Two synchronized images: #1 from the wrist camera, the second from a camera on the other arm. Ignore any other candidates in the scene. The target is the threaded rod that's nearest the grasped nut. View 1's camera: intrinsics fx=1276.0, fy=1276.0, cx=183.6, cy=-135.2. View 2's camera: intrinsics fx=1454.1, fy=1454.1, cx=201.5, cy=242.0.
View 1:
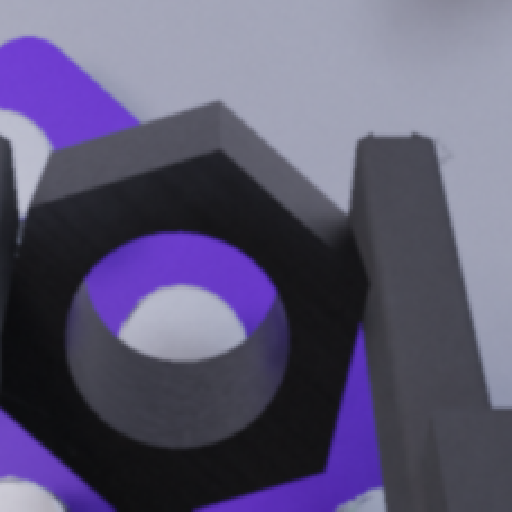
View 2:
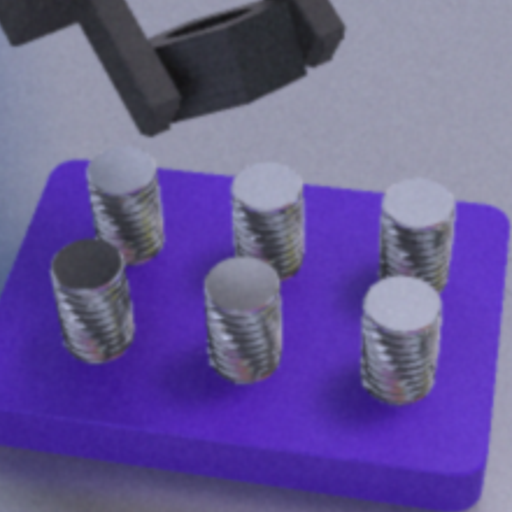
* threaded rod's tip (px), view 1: [182, 351]
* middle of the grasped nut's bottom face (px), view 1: [181, 267]
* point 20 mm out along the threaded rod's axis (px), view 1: [183, 321]
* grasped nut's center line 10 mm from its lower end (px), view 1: [178, 319]
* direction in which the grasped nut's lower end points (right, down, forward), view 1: [0.02, -0.09, 1.00]
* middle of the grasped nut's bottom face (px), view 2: [231, 95]
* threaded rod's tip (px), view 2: [241, 283]
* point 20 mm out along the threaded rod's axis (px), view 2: [238, 214]
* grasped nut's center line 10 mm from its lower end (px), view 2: [214, 42]
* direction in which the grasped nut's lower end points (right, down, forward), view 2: [0.31, 0.92, 0.25]
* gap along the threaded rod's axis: 49.7 mm
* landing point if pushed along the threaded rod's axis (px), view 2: [241, 280]
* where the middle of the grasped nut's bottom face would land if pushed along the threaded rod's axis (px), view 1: [179, 359]

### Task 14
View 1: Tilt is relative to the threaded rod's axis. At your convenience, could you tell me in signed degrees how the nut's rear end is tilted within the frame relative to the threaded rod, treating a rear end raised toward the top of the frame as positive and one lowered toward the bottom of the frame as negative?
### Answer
-34°

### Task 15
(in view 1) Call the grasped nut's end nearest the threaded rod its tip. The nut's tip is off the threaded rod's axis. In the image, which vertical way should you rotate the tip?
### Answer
Down

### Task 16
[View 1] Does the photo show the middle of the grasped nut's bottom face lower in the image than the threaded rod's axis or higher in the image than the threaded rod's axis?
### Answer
lower

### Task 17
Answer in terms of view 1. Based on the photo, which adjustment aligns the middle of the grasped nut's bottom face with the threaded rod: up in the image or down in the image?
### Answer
up

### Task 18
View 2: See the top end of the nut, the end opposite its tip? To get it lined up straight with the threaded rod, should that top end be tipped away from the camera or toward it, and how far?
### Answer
Toward the camera, 32 degrees.

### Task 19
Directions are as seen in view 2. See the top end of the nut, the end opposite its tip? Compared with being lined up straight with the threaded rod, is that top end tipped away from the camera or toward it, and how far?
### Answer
Away from the camera, 32 degrees.
